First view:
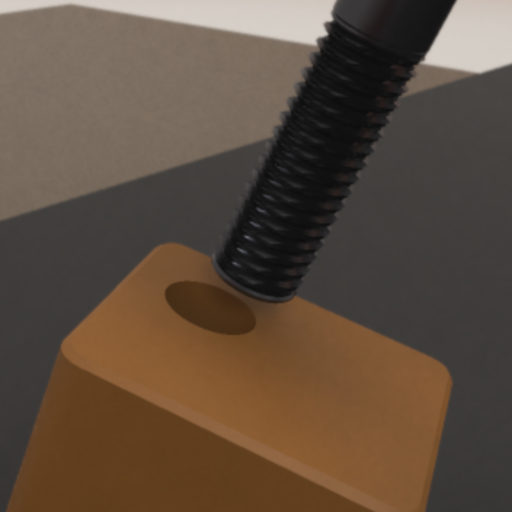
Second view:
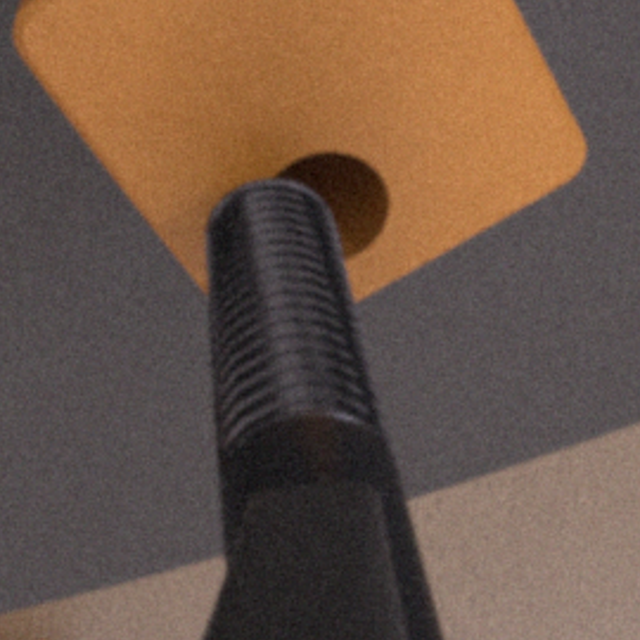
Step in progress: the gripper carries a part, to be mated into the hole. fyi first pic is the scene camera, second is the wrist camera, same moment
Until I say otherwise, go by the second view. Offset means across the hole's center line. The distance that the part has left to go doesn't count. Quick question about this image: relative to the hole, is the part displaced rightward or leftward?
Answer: It's displaced leftward.
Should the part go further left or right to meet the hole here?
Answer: right
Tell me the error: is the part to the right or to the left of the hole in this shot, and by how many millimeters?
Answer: To the left, 9 millimeters
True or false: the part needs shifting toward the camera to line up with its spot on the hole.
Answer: False
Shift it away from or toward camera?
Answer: Away
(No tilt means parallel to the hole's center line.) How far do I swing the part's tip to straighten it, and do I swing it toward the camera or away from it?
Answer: 3.7°, toward the camera
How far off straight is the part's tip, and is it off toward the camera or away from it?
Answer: 3.7°, away from the camera
